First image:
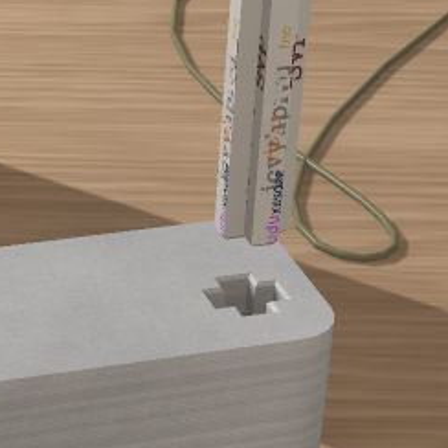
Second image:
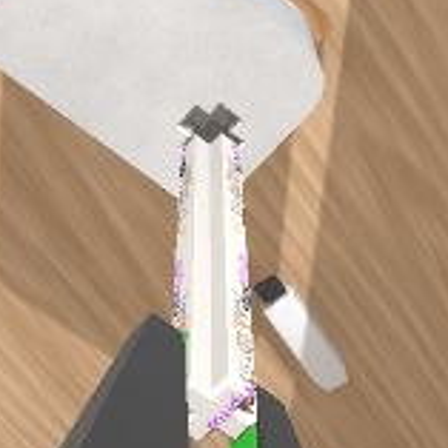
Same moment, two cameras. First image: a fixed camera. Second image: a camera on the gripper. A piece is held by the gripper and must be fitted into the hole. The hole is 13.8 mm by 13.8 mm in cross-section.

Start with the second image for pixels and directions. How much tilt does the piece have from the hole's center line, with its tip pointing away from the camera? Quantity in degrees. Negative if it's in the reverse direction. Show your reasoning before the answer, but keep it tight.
Tip at (211, 158)
50 mm back along its center line: (212, 271)
If it were straight, that would be at (211, 271)
The difference has a component of 0.3 px farther from the camera
At about 4.81 px/mm, that's 0.3 / 4.81 = 0.1 mm
Its tail end leans asin(0.1 / 50) = 0° that way
Answer: 0
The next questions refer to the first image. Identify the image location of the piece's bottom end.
(251, 231)
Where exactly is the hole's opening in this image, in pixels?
(246, 294)
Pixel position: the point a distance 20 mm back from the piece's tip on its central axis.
(259, 133)
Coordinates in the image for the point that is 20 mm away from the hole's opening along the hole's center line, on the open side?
(253, 200)
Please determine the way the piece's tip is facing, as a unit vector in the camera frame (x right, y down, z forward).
[0.00, 0.85, 0.53]
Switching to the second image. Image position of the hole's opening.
(211, 134)
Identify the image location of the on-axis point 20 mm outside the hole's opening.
(211, 170)
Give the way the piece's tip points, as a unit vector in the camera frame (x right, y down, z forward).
[0.00, -0.58, 0.81]
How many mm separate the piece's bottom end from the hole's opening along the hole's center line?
13.4 mm
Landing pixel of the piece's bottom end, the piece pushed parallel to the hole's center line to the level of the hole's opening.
(211, 134)
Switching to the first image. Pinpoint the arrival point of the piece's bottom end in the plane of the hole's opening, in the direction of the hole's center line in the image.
(246, 294)
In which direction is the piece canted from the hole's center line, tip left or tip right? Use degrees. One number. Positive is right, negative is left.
0
